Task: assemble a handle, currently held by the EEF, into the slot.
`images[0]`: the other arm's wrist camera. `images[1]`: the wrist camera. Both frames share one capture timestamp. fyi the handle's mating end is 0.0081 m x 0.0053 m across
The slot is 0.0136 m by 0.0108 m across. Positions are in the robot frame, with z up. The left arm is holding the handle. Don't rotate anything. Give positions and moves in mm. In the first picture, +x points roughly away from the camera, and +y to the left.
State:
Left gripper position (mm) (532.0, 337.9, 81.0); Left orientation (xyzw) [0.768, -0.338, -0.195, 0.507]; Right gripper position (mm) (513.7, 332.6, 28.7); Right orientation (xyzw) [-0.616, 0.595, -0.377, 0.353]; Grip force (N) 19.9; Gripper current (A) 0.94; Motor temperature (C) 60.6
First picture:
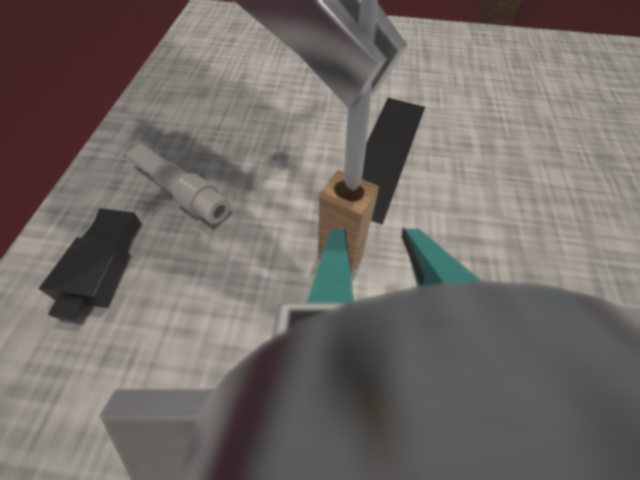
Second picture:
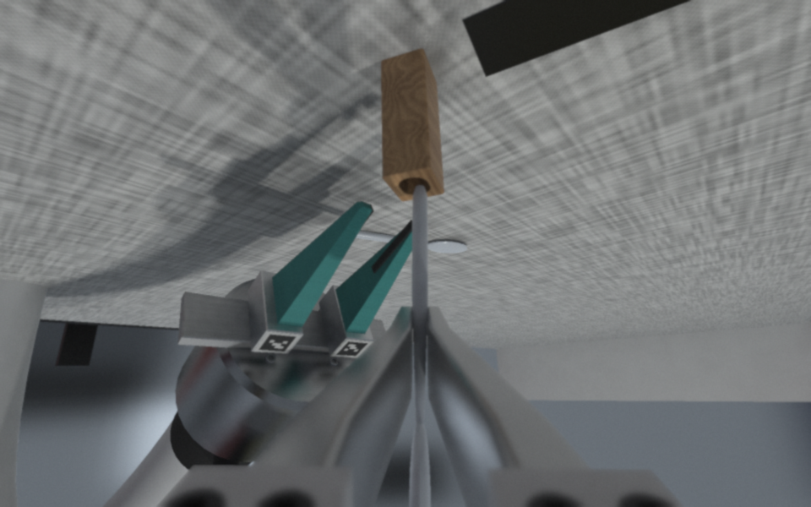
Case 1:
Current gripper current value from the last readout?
0.94 A
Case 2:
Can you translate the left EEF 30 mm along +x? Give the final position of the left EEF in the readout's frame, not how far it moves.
(562.0, 337.9, 81.0)
